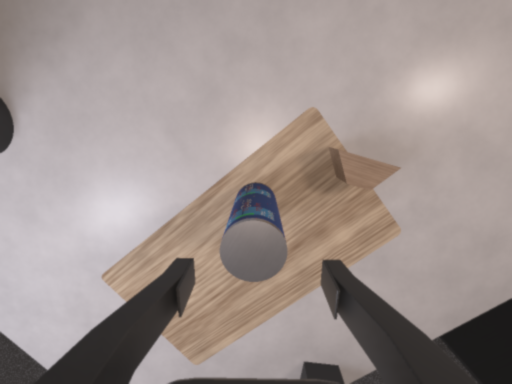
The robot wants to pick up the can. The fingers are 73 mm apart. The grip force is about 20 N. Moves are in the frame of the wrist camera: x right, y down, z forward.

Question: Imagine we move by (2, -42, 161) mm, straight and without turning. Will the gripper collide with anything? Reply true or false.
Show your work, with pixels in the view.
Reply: Path of the gripper's tip: (257, 271) to (258, 194)
Height above the table: 181 mm to 15 mm
After 123 mm, the body of the gripper hits the can at (278, 230).
Answer: true
